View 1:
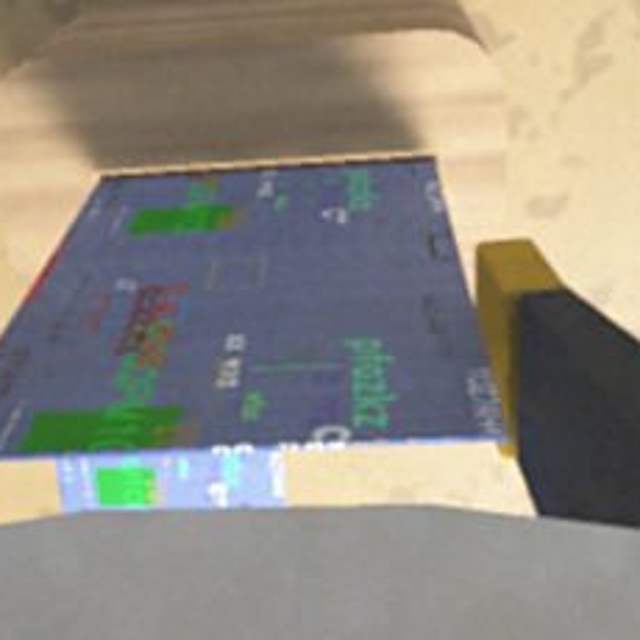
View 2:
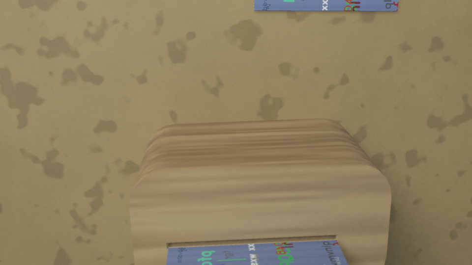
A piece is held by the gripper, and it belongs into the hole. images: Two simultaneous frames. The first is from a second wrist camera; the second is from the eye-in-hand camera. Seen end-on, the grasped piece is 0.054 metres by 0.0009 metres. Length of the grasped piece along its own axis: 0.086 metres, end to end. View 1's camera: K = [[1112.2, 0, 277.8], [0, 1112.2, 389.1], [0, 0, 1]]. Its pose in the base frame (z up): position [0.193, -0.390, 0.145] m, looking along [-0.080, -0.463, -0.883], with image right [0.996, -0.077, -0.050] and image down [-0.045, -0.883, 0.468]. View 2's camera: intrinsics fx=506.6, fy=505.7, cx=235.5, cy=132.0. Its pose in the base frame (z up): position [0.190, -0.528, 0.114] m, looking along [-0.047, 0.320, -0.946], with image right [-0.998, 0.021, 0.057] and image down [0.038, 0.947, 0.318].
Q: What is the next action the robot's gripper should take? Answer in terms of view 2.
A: It's lined up and straight, so guide it straight in.
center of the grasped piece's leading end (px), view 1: (265, 173)
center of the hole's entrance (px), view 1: (264, 169)
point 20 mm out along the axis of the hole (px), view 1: (256, 210)
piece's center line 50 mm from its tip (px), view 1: (240, 296)
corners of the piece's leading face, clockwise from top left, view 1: (107, 179), (426, 160), (426, 166), (108, 185)
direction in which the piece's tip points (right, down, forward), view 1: [0.05, -0.47, 0.88]
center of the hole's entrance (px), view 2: (253, 242)
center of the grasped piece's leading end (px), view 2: (252, 244)
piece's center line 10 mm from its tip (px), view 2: (255, 262)
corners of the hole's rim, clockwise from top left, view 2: (171, 244), (333, 236), (333, 240), (171, 248)
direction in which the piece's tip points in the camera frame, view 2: [-0.06, -0.32, 0.95]
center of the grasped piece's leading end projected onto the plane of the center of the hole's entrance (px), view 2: (252, 242)
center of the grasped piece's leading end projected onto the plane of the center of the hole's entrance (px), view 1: (265, 170)
